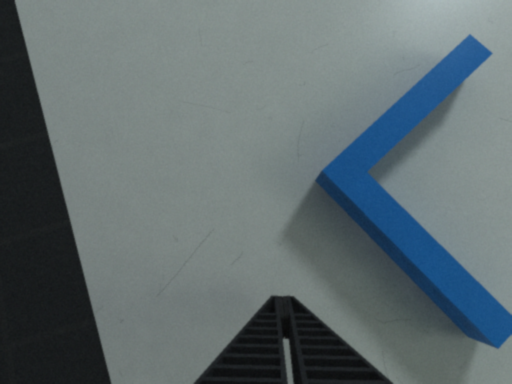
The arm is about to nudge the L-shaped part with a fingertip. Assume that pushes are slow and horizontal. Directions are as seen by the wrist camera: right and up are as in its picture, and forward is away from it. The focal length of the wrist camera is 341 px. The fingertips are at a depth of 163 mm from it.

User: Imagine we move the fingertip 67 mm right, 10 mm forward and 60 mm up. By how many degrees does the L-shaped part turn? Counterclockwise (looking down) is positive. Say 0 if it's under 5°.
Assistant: 0

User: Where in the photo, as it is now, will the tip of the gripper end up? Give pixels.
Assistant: (411, 180)
